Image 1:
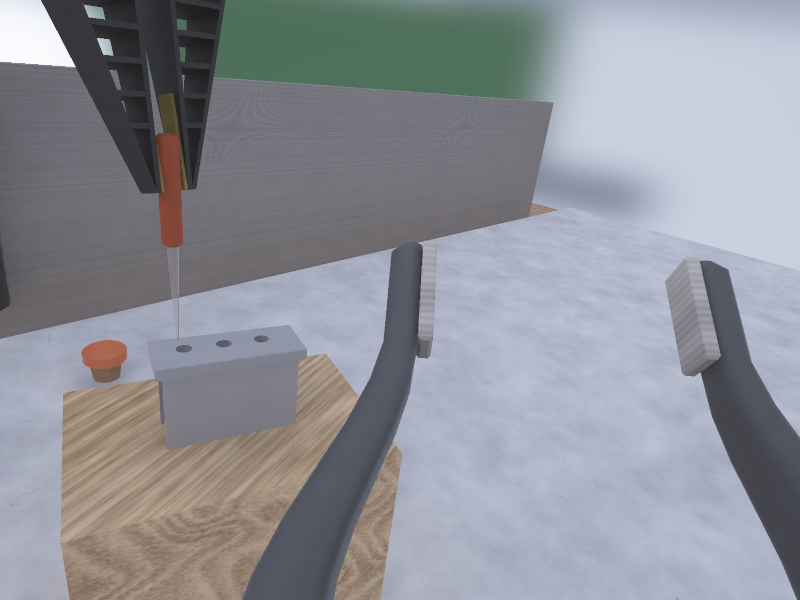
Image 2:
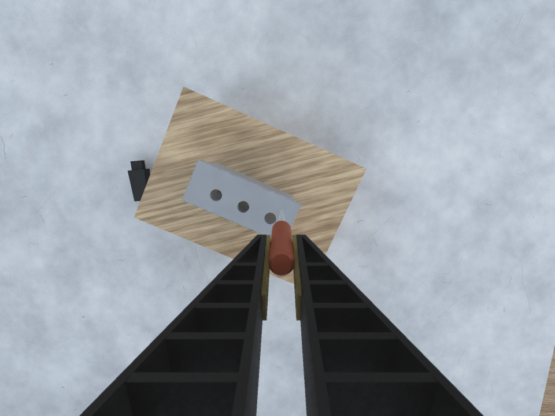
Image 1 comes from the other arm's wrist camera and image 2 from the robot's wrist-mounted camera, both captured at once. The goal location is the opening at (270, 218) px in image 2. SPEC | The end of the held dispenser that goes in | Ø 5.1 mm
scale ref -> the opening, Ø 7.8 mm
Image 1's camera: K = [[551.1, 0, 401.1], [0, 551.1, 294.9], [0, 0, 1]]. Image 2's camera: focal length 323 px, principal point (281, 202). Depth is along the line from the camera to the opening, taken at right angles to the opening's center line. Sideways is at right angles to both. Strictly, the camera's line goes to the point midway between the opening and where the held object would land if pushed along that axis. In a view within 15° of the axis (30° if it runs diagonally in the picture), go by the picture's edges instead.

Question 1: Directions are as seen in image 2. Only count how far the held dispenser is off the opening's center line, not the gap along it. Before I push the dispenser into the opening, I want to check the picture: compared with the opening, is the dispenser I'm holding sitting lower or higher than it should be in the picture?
higher

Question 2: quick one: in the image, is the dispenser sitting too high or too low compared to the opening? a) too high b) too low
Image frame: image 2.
a

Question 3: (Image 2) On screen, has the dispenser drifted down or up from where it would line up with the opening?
Up

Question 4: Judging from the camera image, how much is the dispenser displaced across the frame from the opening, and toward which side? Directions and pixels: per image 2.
7.5 mm toward the right
